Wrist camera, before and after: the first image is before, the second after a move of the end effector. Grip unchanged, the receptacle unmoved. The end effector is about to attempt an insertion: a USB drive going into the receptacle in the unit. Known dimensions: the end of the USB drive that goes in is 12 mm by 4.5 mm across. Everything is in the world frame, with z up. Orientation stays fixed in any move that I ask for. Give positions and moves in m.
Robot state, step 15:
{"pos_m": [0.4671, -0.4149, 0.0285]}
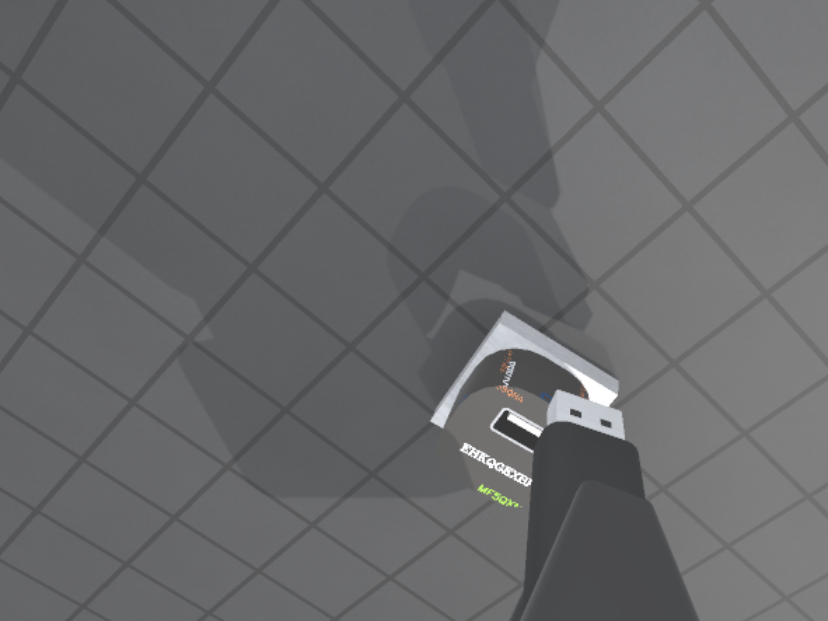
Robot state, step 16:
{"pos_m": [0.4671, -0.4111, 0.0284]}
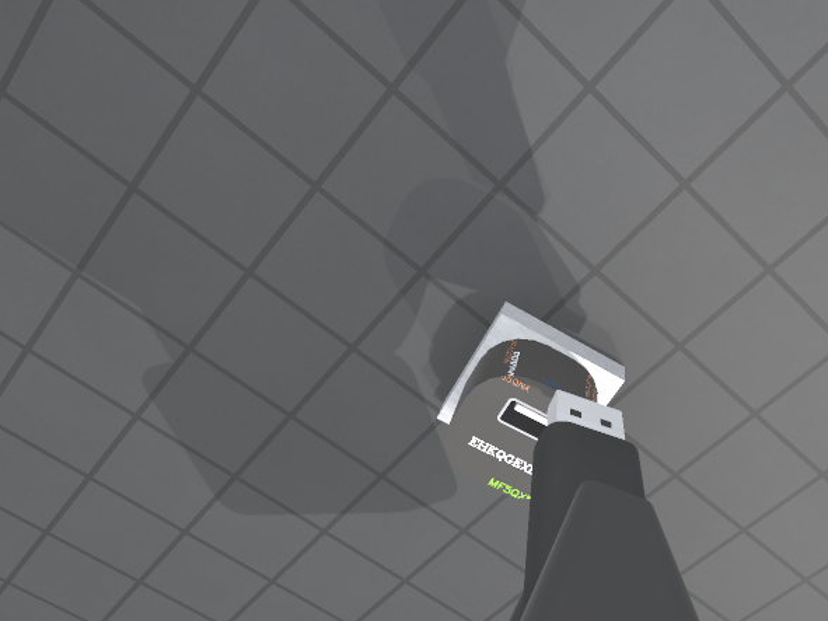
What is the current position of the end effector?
[0.4671, -0.4111, 0.0284]

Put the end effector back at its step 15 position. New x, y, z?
[0.4671, -0.4149, 0.0285]
